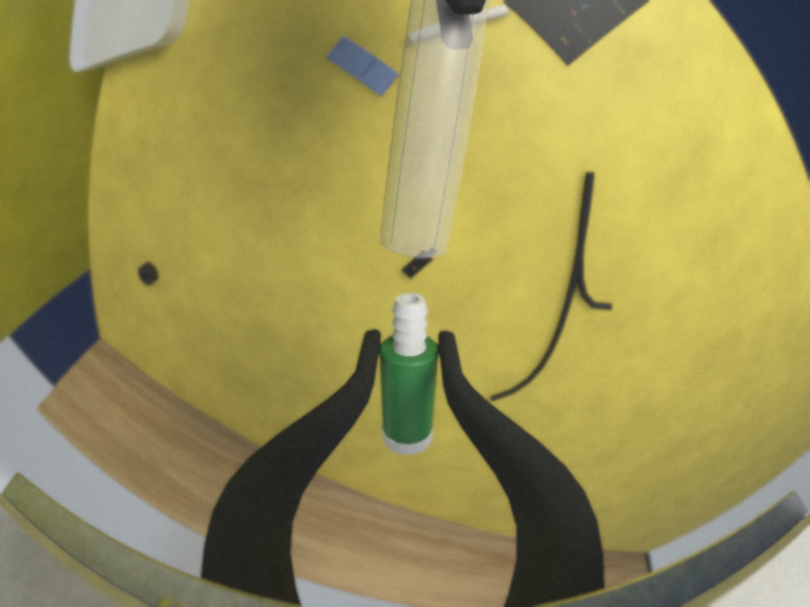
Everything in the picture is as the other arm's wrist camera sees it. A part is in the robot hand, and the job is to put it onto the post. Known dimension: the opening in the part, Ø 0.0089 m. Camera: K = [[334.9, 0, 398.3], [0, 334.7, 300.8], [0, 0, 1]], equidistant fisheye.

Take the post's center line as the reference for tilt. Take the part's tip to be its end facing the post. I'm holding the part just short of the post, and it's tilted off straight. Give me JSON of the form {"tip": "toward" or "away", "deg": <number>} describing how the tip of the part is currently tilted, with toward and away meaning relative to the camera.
{"tip": "away", "deg": 4}

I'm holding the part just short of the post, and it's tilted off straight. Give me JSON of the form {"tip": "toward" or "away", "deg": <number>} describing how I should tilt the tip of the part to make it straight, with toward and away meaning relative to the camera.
{"tip": "toward", "deg": 4}

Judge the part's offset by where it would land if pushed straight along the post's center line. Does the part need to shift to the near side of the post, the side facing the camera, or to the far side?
far

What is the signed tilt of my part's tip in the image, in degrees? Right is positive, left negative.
-7°

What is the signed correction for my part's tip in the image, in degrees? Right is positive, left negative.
7°
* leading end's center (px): (412, 244)
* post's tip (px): (410, 299)
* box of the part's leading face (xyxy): [379, 233, 446, 258]
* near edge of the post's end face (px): (409, 305)
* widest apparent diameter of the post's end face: 28 px
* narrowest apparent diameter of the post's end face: 12 px
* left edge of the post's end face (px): (395, 298)
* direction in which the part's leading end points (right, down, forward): [-0.13, 0.85, 0.51]
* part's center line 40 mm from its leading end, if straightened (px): (414, 43)
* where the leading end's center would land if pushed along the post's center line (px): (411, 310)
